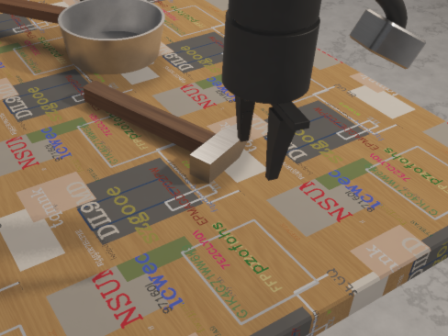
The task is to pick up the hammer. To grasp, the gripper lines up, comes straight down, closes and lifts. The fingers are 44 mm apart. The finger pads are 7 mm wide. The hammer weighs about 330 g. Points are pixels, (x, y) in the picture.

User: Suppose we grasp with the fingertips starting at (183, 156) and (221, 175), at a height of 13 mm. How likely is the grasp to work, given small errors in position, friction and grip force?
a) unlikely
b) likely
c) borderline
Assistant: b
